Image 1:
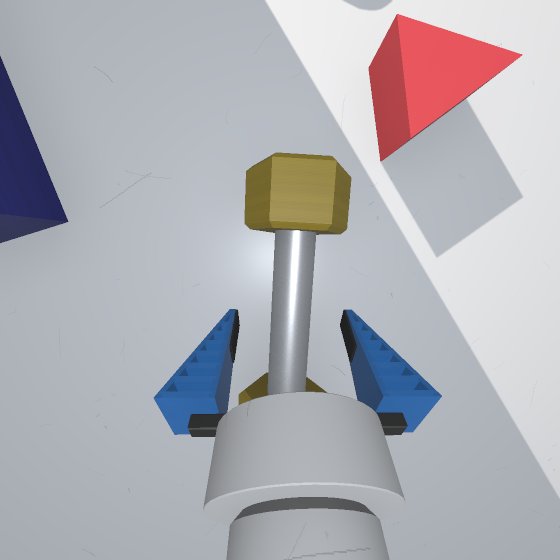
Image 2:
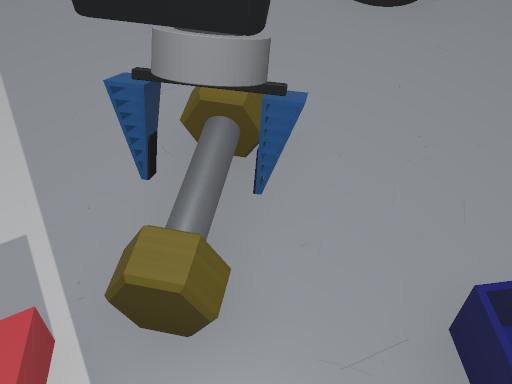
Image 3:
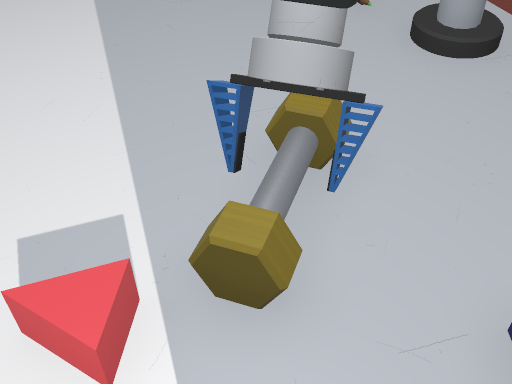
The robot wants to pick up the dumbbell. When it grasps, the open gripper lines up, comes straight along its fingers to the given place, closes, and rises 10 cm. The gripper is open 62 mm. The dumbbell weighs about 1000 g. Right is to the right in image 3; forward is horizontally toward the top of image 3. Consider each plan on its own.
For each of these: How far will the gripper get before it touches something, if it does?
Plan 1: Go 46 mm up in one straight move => All the way
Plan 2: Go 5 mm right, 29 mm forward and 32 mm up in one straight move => All the way
